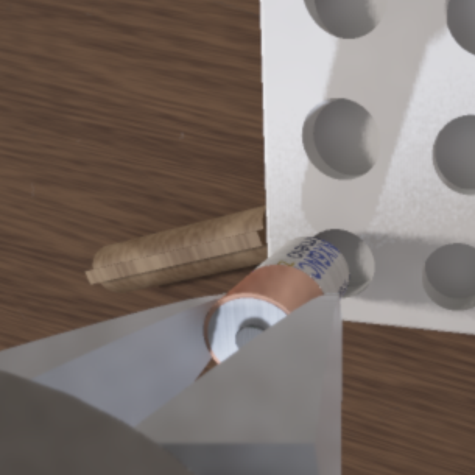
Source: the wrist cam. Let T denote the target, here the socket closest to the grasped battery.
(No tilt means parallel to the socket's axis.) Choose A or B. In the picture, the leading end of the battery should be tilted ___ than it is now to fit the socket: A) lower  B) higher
A

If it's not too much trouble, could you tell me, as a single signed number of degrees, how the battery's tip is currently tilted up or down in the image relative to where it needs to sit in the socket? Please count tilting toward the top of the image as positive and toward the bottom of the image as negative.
+2°

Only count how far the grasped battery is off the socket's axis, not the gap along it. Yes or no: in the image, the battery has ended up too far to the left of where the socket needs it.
Yes
